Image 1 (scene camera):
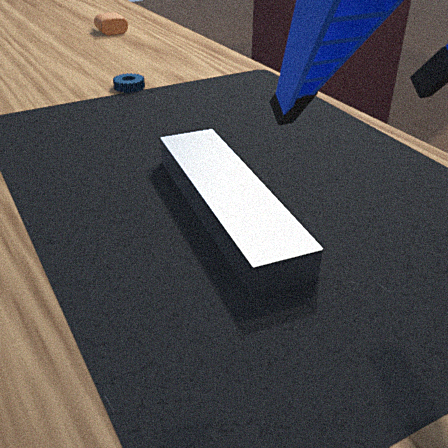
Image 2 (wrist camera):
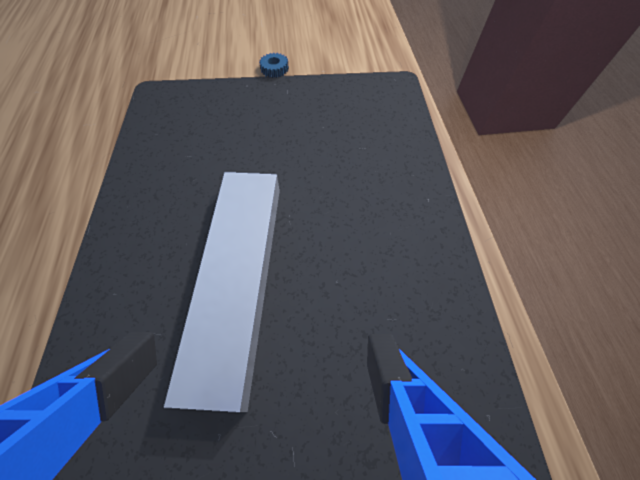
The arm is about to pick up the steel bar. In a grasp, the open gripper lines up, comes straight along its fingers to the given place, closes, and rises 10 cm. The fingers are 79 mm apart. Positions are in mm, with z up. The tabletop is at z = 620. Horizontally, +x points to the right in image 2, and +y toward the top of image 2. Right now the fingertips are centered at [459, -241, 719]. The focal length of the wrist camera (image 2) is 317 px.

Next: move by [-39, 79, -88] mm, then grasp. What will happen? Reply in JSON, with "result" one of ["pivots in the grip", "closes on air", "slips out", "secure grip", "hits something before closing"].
{"result": "secure grip"}
